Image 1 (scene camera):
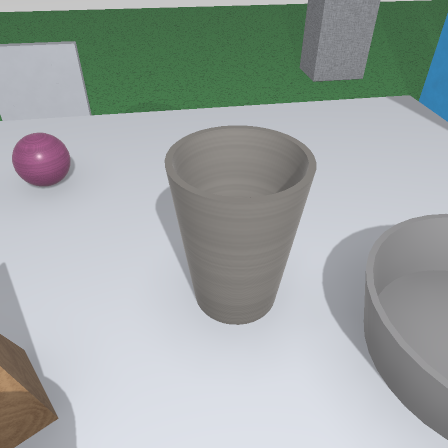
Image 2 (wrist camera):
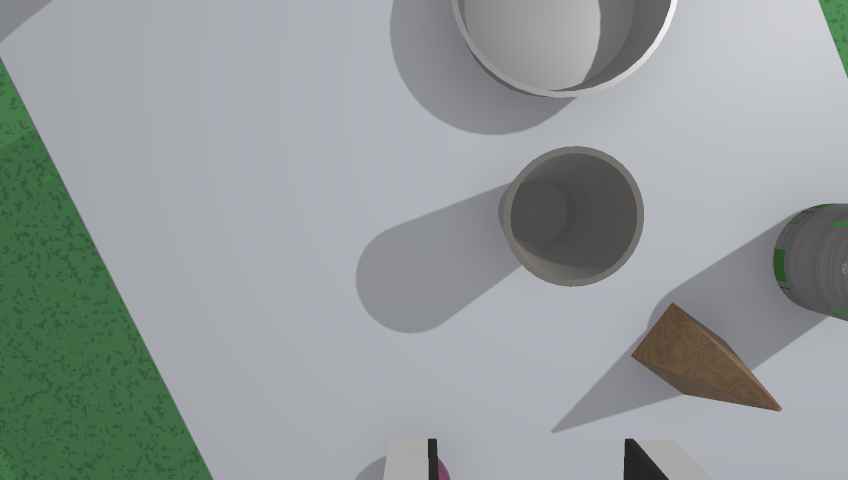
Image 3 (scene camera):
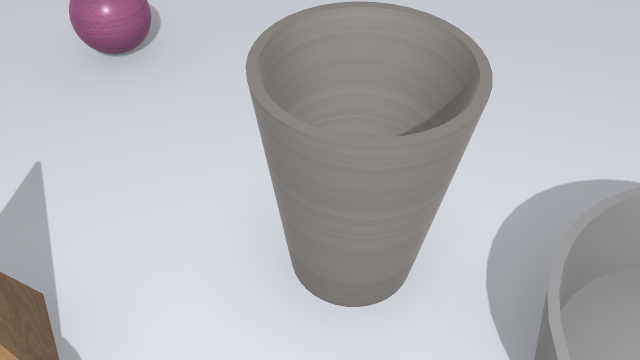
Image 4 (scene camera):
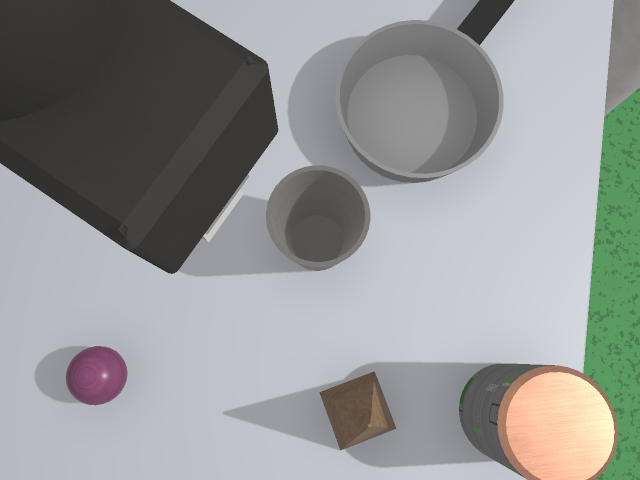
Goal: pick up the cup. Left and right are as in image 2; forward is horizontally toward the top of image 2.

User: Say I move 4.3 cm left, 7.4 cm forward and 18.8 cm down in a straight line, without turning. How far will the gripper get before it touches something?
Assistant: All the way
